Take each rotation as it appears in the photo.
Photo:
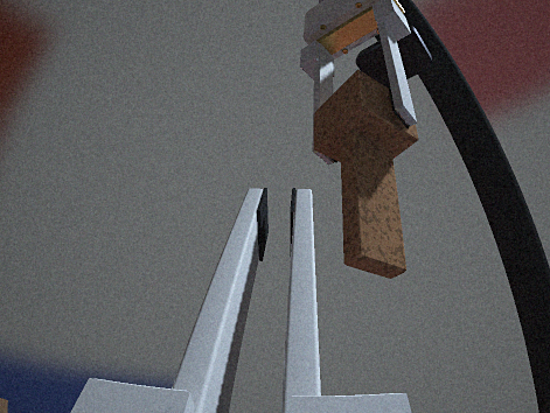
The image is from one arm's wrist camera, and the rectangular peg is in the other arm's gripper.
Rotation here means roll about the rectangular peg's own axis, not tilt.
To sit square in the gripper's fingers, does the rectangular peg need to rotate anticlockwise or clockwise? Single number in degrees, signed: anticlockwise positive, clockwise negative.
-16.3
